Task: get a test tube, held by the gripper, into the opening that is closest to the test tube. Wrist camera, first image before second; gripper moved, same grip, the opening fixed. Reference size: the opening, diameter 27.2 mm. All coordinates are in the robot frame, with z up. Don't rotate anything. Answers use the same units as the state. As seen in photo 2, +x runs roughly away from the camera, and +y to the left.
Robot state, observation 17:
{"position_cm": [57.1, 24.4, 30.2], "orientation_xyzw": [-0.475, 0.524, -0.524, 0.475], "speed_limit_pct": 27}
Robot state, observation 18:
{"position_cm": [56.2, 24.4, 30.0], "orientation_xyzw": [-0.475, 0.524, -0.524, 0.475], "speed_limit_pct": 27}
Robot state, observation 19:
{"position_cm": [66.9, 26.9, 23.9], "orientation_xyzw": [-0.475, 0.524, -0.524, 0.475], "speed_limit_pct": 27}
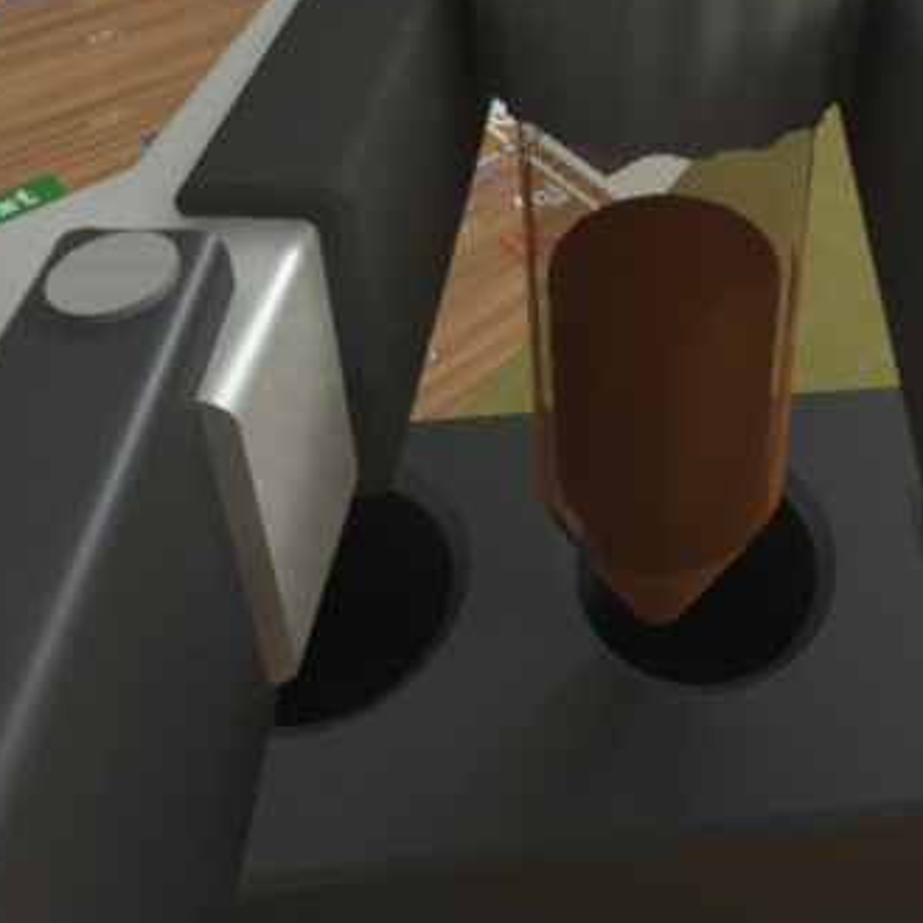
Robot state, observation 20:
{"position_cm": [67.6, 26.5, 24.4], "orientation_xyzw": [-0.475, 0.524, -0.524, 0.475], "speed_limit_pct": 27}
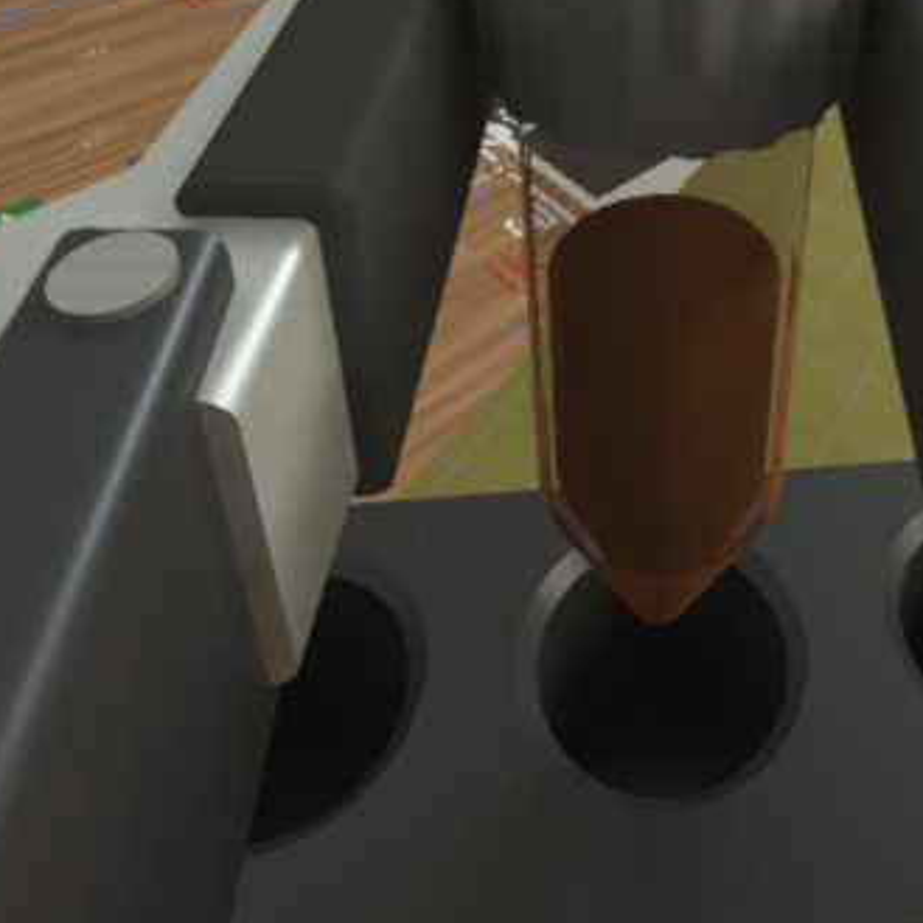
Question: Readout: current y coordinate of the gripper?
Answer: 26.5
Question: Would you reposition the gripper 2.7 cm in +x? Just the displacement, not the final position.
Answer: [2.7, 0.0, 0.0]
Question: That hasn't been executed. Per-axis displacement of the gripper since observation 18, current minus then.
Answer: [11.4, 2.1, -5.6]
